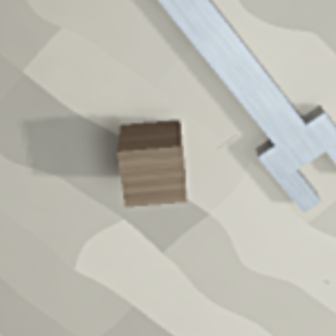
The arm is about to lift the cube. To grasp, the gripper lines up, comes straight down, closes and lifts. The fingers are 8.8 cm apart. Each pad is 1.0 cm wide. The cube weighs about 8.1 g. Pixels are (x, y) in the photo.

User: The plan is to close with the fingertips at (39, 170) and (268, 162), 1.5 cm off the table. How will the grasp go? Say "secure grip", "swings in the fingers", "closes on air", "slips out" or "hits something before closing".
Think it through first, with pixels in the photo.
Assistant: Way in: clear.
The fingers overlap it by 0.9 cm from their tips.
Width at the pads: 2.4 cm
Once gripped, the pads press on it head-on.
Weight: about 8.1 g
Center of mass: (153, 162), 0.0 cm horizontally from the middle of where it's gripped
The pads can hold that.
Answer: secure grip
